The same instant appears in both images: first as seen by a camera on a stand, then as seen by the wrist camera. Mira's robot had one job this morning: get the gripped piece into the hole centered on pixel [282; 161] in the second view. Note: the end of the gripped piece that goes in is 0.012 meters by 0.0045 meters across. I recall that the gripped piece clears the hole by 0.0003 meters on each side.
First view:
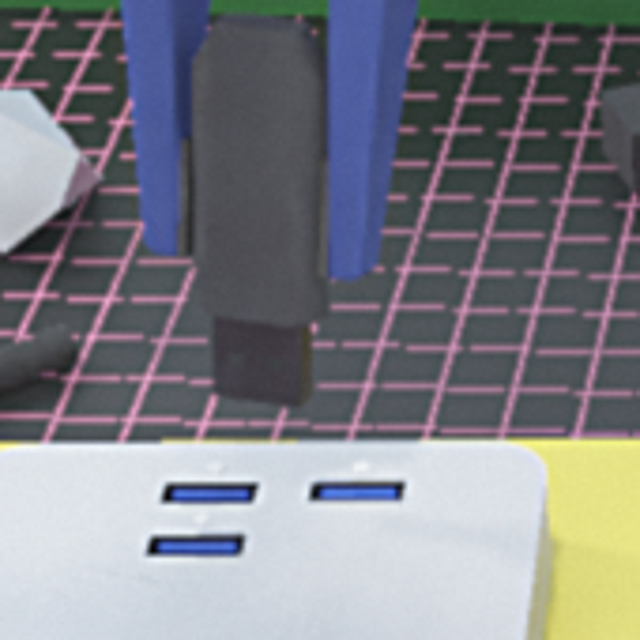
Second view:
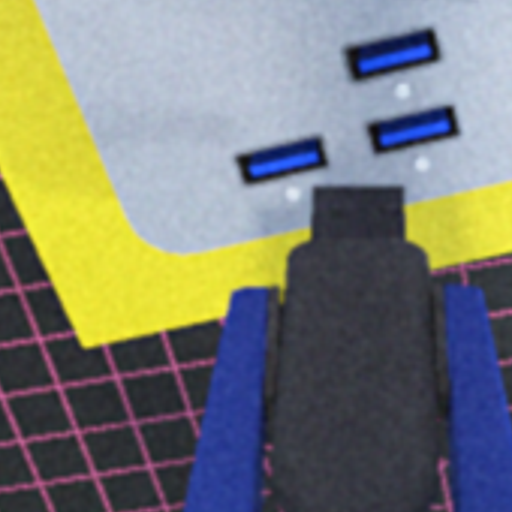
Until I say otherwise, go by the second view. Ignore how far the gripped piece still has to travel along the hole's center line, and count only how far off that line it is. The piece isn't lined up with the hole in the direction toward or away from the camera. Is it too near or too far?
Too near
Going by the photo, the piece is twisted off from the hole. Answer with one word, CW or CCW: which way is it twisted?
CW
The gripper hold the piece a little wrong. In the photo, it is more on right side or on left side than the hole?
Right side
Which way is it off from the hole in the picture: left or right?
Right
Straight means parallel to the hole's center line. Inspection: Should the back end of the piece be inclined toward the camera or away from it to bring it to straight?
The back end should be inclined 12° toward the camera.
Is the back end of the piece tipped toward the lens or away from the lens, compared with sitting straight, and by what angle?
Away from the lens, 12°
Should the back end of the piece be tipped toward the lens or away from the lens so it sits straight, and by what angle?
Toward the lens, 12°
